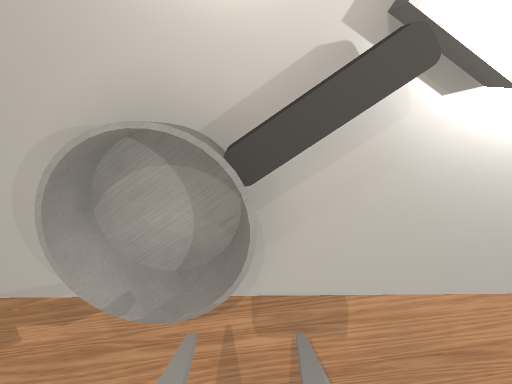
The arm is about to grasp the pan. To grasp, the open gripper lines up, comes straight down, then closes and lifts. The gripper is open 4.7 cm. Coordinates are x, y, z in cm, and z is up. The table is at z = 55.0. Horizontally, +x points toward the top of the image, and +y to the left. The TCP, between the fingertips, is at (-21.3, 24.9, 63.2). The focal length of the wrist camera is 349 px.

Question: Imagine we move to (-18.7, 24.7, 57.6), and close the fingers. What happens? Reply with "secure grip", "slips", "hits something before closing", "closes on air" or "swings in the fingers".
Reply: swings in the fingers

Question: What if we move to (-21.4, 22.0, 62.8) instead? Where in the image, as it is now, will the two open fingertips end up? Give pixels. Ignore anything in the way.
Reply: (257, 332) and (354, 331)

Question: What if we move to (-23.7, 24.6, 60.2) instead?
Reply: (213, 333) and (295, 332)
